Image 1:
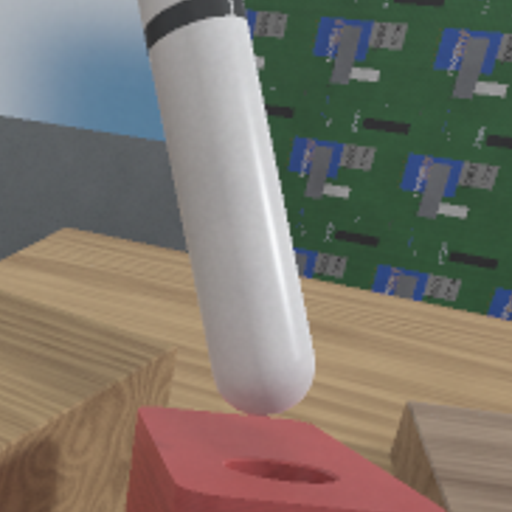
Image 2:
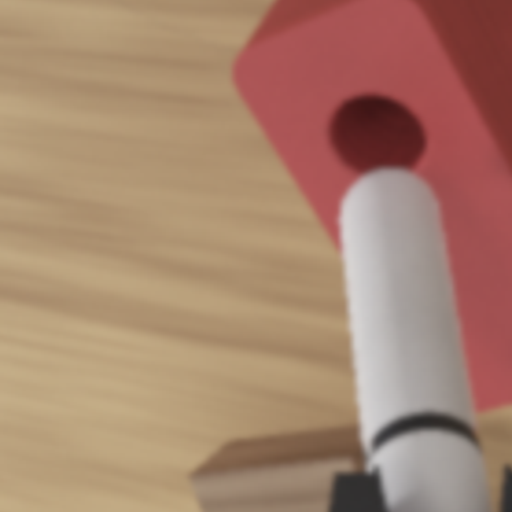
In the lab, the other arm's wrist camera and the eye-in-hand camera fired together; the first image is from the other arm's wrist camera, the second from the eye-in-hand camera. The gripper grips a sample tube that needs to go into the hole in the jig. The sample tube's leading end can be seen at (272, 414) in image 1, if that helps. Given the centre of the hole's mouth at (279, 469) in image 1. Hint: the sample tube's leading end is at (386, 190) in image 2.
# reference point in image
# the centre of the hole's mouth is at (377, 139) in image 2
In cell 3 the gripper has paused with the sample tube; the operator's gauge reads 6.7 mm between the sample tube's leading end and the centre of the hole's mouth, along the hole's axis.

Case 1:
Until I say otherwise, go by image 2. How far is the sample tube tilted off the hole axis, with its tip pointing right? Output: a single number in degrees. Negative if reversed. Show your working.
Tip at (386, 190)
50 mm back along its center line: (420, 439)
If it were straight, that would be at (272, 424)
The difference has a component of 138.4 px right
At about 8.4 px/mm, that's 138.4 / 8.4 = 16.5 mm
Its back end leans asin(16.5 / 50) = 19° that way, so its tip points left
Answer: -19
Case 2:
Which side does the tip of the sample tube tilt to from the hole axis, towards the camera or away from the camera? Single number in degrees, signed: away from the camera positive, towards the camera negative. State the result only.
7
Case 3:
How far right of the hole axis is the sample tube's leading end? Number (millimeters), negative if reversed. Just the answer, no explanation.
4.3
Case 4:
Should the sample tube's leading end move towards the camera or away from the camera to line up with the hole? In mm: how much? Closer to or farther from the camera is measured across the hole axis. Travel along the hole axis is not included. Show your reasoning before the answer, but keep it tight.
Image 2: tip at (386, 190), hole at (377, 139)
Image 1: tip at (272, 414), hole at (279, 469)
Let g be the gap along the axis, d the offset away from image 2's camera, and s the offset to the right in image 2
s ≈ 4.3 mm
In image 2 it looks 5.6 mm out along the axis: 0.59 g + 0.81 d - 0.01 s = 5.6
In image 1 it looks 7.3 mm out along the axis: 0.98 g + 0.14 d + 0.11 s = 7.3
Solving: g = 6.7 mm, d = 2.1 mm
Answer: Towards, 2.1 mm
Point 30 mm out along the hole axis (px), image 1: (316, 239)
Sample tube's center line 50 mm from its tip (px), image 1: (200, 57)
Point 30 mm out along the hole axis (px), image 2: (313, 264)
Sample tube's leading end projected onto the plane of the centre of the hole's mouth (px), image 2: (399, 164)
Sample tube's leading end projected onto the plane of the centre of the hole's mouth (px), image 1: (265, 461)
